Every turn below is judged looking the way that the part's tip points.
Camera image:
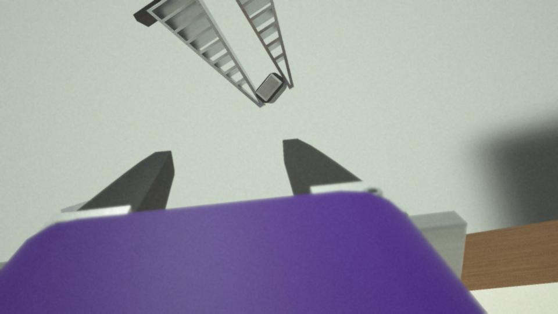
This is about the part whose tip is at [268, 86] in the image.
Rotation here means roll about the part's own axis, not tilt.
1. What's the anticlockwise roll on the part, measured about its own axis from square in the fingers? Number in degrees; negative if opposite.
-18

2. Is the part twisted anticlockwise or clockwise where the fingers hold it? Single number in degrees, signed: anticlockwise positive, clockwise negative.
-18

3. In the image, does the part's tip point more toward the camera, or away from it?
toward
